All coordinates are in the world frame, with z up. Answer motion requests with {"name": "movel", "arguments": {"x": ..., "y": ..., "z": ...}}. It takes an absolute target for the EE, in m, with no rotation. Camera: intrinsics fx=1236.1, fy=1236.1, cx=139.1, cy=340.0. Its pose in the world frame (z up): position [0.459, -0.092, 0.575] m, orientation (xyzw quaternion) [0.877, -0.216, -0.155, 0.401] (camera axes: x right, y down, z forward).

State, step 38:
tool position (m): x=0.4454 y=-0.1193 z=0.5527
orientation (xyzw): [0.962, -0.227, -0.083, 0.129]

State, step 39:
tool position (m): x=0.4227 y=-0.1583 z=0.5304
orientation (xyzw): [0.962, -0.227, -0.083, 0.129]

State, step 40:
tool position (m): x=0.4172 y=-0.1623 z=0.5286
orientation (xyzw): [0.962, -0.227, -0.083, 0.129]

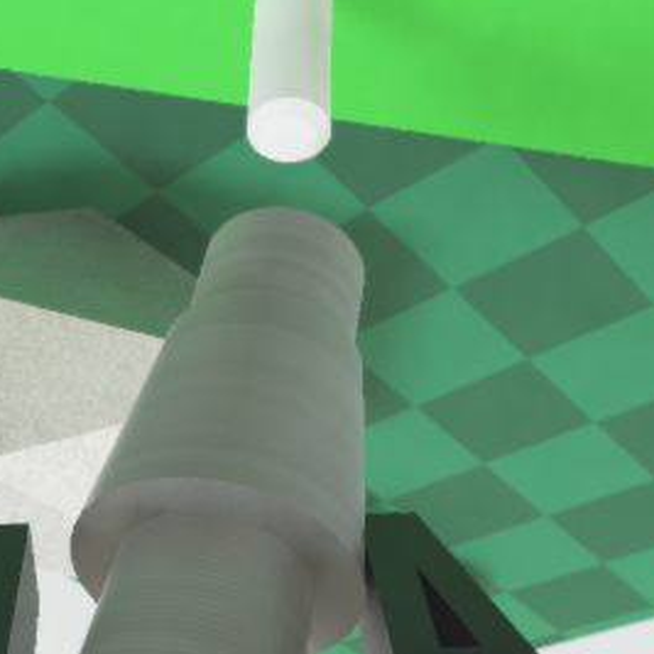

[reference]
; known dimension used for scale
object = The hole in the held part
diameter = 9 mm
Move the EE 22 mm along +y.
{"name": "movel", "arguments": {"x": 0.4172, "y": -0.1403, "z": 0.5286}}

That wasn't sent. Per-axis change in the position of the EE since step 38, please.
x=-0.0282 y=-0.0430 z=-0.0241

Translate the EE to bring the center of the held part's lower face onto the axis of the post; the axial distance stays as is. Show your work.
Now at x=0.4172 y=-0.1623 z=0.5286
Move by x=0.0000 y=-0.0001 z=0.0000
x: 0.4172 + 0.0000 = 0.4172
y: -0.1623 - 0.0001 = -0.1624
z: 0.5286 + 0.0000 = 0.5286
Answer: {"name": "movel", "arguments": {"x": 0.4172, "y": -0.1624, "z": 0.5286}}
